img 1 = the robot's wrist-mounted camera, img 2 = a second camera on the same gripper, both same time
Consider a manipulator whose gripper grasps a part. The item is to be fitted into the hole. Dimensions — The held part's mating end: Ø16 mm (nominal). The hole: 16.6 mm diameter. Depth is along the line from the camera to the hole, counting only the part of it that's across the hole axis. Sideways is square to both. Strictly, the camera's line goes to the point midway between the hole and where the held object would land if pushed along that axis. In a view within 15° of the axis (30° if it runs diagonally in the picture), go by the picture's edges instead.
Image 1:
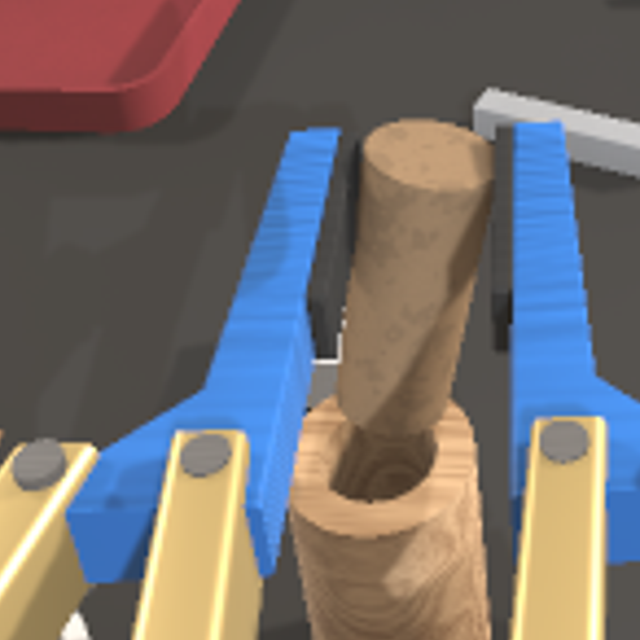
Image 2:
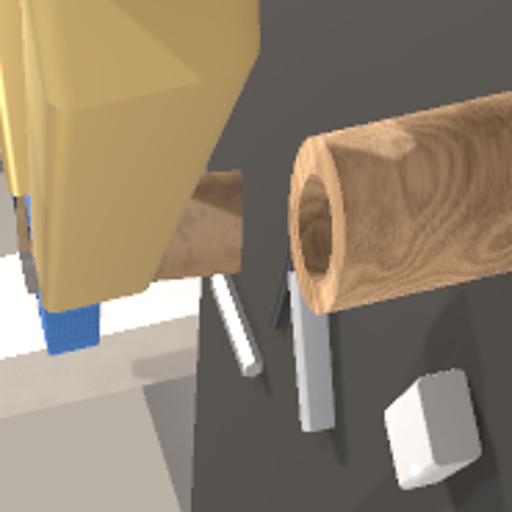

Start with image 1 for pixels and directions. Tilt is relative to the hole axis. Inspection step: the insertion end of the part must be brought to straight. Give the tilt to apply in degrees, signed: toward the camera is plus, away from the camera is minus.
-5°

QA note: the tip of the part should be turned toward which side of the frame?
Right

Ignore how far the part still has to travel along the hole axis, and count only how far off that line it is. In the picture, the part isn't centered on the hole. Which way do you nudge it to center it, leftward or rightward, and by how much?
Leftward, 2.8 mm

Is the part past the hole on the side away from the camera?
No

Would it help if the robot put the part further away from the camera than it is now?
Yes

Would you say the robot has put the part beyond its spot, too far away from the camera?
No
